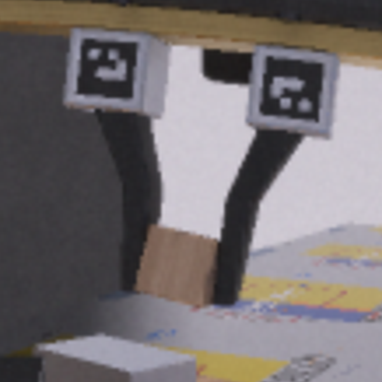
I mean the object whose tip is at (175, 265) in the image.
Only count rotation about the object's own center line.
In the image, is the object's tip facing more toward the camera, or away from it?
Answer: toward
